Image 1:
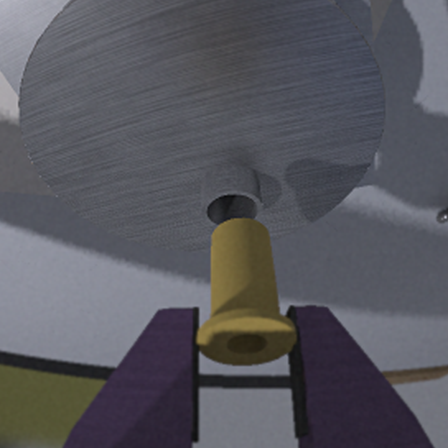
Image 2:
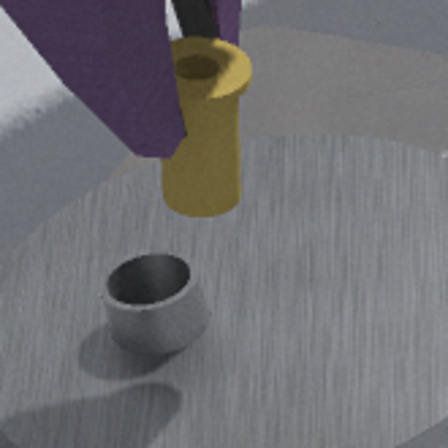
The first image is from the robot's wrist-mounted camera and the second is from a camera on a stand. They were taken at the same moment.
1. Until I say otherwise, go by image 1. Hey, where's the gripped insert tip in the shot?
(240, 239)
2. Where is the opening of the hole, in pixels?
(232, 211)
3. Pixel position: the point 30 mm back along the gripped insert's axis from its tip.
(246, 343)
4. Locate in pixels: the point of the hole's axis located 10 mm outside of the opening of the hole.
(234, 236)
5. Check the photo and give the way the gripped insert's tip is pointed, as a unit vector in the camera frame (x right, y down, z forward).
[0.03, -0.68, 0.73]
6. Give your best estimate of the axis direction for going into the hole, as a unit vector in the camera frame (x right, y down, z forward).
[0.00, -0.79, 0.61]
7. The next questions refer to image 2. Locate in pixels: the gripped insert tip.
(201, 194)
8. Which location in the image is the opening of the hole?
(148, 279)
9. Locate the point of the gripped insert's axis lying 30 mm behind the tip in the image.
(196, 68)
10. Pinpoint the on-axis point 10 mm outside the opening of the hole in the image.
(137, 239)
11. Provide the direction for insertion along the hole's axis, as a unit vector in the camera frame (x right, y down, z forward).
[0.03, 0.75, 0.66]
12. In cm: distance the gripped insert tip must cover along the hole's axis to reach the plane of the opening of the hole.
2.3 cm
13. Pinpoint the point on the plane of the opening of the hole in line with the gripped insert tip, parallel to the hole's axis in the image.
(224, 285)
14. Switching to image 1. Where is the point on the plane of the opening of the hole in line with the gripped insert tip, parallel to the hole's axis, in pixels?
(235, 176)
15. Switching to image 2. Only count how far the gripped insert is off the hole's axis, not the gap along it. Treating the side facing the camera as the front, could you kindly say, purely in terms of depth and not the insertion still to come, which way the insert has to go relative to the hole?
Toward the back
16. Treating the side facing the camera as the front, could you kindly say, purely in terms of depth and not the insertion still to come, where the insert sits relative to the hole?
In front of it
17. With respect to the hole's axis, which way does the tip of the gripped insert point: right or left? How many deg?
Left, 9°
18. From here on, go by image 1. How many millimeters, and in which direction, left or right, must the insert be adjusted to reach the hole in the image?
2 mm, left
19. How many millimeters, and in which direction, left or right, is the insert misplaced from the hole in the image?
2 mm, right
